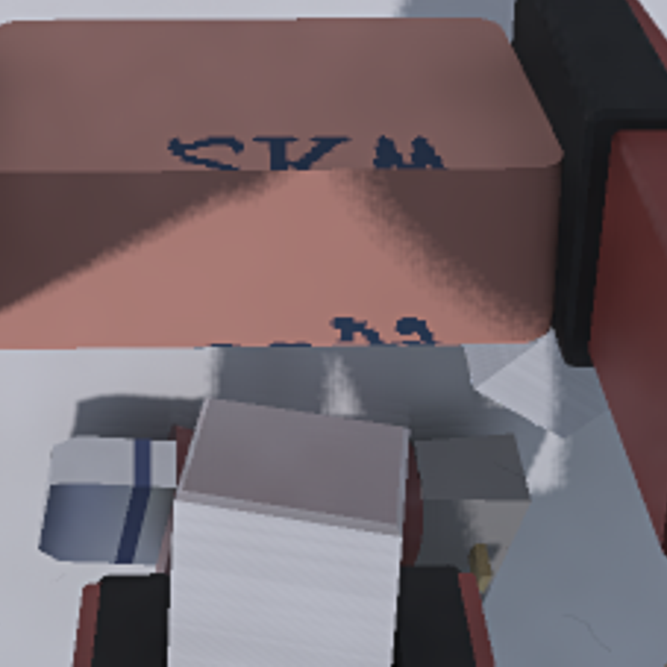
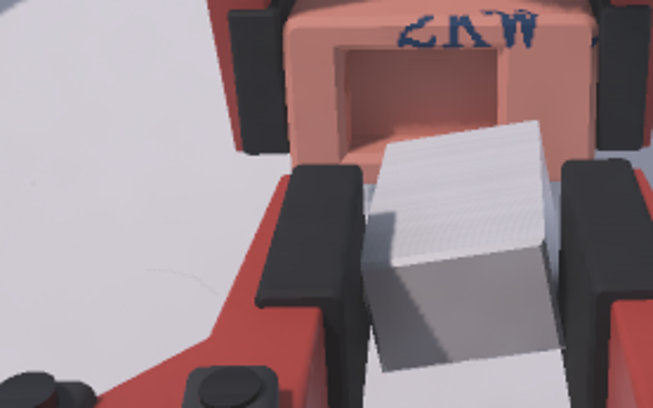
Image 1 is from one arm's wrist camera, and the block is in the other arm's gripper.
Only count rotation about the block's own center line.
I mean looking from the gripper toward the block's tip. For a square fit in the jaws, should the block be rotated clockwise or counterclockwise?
Clockwise

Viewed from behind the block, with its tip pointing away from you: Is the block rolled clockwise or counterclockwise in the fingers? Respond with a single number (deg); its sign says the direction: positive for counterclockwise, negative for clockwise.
10

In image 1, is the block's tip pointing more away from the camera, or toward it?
Toward

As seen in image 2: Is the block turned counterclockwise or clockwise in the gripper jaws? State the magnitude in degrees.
Counterclockwise, 10°
